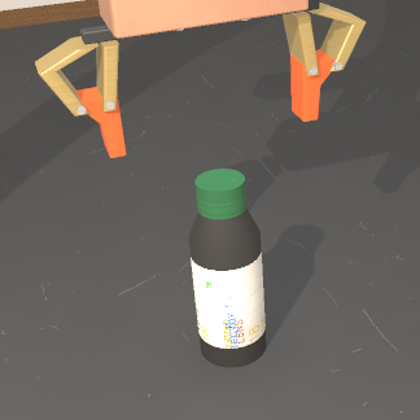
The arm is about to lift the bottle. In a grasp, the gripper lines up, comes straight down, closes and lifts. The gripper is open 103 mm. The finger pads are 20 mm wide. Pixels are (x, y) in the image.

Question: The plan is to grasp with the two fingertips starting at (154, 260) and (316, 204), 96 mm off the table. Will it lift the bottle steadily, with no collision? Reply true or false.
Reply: false
